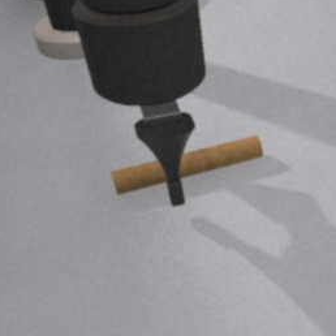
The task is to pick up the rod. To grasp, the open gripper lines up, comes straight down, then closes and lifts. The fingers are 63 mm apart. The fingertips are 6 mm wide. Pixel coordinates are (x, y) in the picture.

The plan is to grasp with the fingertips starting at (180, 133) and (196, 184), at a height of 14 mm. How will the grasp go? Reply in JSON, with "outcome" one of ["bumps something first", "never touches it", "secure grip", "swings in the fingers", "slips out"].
{"outcome": "slips out"}
